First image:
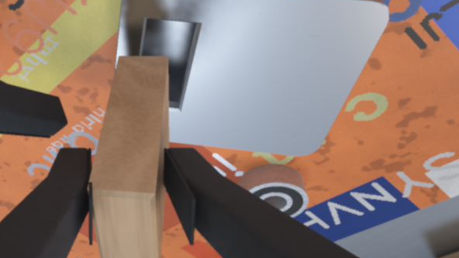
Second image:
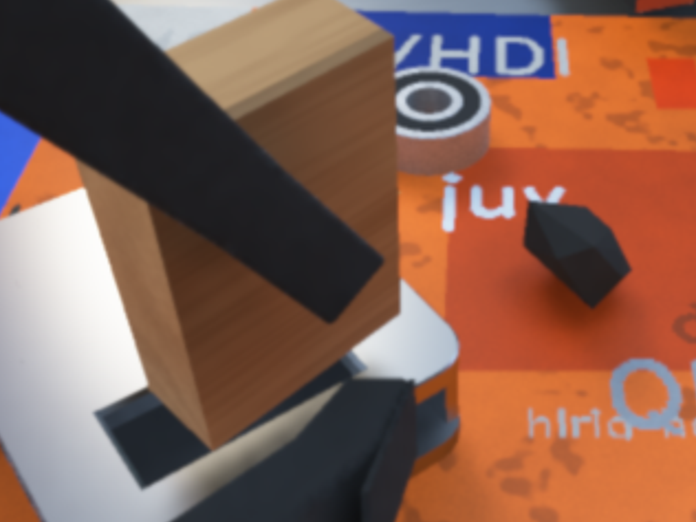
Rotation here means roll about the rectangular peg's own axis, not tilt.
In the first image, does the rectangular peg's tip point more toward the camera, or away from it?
away

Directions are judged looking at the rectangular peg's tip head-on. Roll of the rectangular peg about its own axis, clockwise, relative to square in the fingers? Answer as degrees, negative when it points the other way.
7
